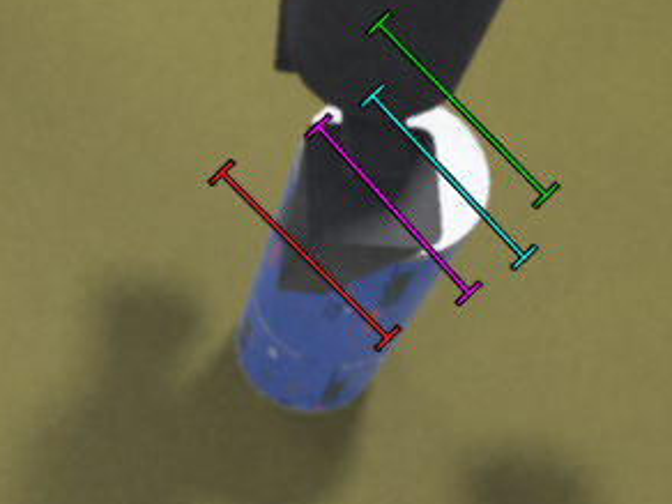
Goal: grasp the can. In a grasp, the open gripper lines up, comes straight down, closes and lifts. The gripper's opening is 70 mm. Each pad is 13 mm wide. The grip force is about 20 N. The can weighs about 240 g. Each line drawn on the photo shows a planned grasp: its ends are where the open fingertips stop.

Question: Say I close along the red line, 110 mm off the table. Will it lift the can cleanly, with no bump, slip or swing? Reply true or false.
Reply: false
